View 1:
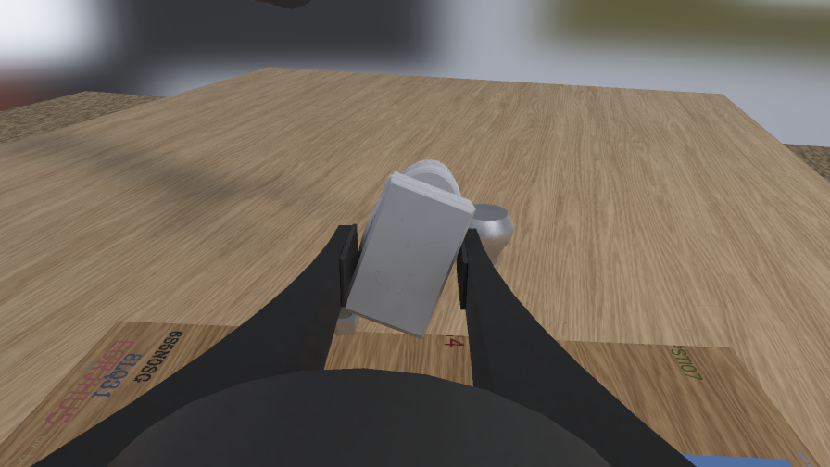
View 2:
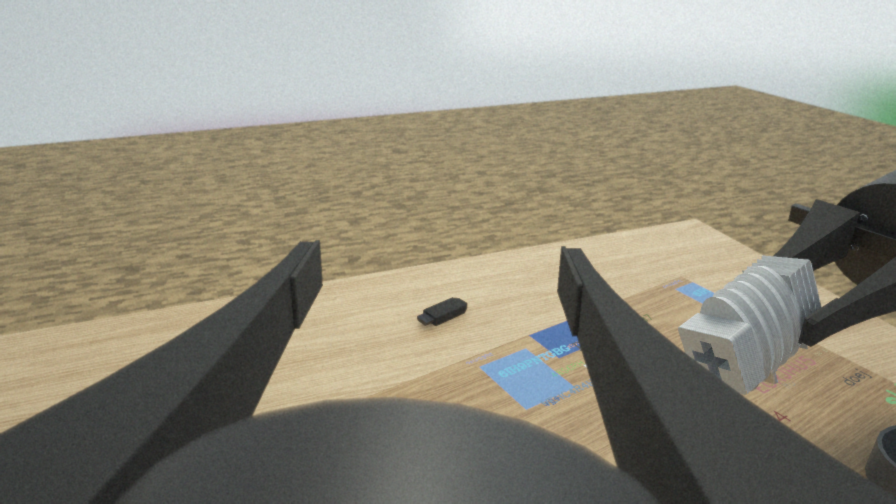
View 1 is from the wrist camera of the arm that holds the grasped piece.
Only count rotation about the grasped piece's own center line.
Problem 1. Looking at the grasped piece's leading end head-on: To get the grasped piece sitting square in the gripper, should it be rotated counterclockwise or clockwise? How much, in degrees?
Clockwise, 20 degrees

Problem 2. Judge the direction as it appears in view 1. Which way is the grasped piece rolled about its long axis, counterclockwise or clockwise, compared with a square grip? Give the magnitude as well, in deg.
Clockwise, 20 degrees

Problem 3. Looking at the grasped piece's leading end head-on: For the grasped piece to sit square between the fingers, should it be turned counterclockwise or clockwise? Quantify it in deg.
Clockwise, 20 degrees
